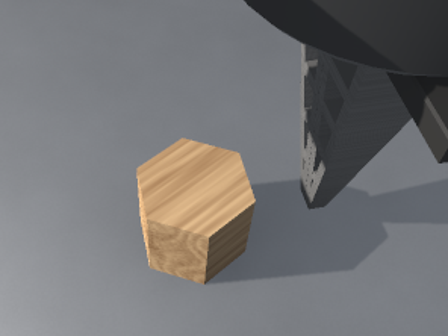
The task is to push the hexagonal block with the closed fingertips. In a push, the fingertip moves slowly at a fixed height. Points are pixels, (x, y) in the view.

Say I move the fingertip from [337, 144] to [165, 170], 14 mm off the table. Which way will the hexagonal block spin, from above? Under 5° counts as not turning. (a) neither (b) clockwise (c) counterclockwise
c
